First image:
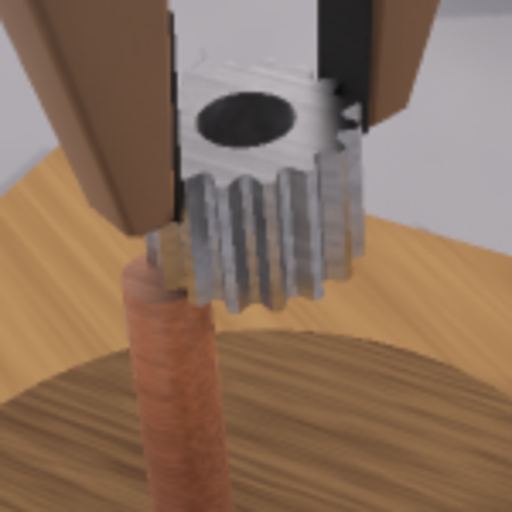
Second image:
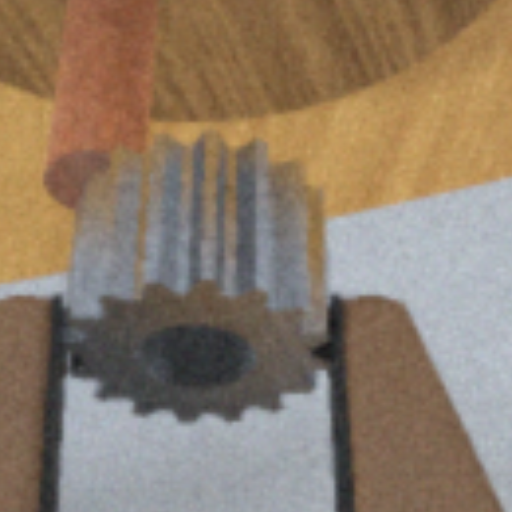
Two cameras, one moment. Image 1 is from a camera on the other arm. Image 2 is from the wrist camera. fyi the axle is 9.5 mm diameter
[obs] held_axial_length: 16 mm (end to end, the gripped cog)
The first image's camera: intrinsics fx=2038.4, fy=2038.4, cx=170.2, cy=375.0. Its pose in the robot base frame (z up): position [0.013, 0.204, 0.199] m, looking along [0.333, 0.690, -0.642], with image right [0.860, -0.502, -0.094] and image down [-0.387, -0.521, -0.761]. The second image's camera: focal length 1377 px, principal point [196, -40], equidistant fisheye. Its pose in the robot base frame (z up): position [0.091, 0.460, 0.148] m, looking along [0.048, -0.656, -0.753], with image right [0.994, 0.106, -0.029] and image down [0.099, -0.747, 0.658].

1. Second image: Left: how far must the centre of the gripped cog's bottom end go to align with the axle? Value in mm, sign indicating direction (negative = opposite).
+10
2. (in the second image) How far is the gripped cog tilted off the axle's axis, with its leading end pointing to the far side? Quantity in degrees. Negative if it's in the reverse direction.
0
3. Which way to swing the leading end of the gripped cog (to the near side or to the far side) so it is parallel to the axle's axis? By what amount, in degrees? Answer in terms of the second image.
0°
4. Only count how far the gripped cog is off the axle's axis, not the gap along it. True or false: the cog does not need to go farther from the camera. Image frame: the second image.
True
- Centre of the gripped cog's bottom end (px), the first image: [256, 246]
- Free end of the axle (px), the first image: [164, 275]
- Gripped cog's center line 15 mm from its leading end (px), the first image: [246, 129]
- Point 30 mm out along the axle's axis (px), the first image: [135, 32]
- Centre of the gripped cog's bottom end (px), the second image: [201, 212]
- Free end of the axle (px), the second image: [94, 183]
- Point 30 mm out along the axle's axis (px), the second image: [65, 468]
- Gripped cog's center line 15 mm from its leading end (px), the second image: [196, 345]
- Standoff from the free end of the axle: 1 mm
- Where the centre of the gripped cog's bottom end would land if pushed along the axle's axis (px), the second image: [201, 208]
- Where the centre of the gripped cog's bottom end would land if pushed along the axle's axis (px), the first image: [256, 250]
